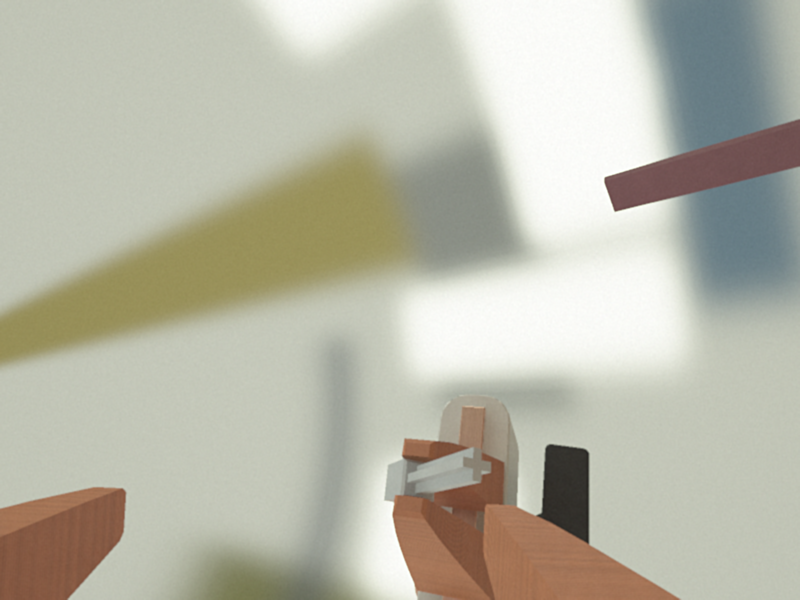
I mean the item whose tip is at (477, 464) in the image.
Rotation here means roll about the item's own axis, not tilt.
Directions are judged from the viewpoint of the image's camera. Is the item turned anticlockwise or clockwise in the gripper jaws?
anticlockwise
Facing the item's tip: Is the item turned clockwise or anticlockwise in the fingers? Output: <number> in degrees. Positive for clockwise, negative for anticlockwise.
-4
